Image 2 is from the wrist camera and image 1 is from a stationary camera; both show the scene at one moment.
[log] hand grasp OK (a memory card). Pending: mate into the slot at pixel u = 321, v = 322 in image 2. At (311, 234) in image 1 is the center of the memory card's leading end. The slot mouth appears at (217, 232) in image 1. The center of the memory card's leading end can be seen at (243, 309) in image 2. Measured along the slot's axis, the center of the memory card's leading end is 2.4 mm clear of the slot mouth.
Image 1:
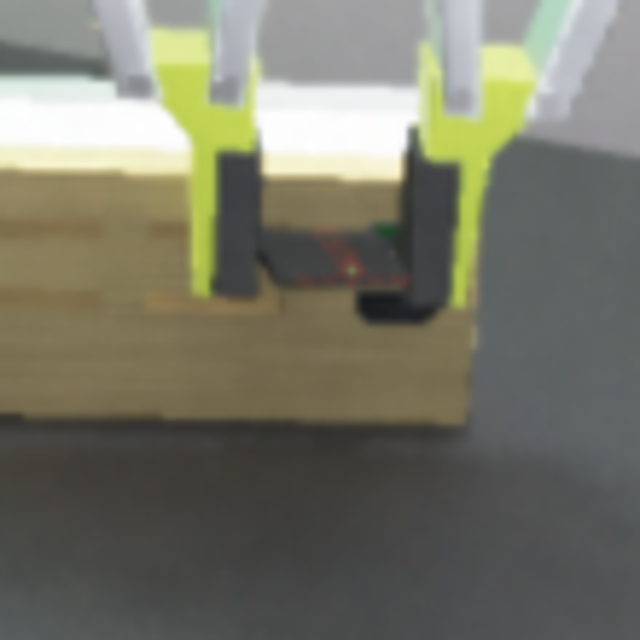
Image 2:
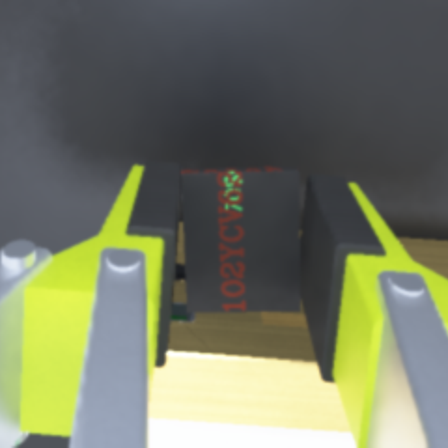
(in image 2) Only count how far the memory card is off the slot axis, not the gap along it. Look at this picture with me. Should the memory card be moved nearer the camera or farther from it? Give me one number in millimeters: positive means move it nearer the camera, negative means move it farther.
-5 mm

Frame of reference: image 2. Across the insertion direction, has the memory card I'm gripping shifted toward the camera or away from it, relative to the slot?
It has shifted toward the camera.

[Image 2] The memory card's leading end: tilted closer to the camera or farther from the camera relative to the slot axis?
Farther

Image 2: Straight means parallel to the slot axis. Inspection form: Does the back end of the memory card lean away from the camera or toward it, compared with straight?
The back end leans 4° toward the camera.

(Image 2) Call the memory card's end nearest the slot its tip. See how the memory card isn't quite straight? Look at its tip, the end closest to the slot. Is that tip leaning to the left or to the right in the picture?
Right

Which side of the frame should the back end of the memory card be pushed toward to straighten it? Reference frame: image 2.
Right

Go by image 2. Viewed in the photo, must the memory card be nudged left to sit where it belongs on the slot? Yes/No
No

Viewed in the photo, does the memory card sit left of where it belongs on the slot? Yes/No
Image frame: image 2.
Yes

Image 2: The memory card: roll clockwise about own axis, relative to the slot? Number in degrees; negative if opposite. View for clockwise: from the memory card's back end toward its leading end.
1

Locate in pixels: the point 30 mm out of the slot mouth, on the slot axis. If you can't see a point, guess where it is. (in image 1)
(223, 283)

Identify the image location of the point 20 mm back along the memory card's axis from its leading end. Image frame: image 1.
(330, 263)

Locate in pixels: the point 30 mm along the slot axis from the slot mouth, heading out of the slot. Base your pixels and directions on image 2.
(336, 191)

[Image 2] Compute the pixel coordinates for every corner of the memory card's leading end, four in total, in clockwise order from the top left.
(187, 306), (298, 304), (300, 312), (187, 313)

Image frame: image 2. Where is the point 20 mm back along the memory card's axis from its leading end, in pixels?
(241, 223)

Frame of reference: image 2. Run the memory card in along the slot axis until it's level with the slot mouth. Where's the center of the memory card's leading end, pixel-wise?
(242, 319)

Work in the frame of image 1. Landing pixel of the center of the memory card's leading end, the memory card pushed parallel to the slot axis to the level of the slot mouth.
(310, 230)
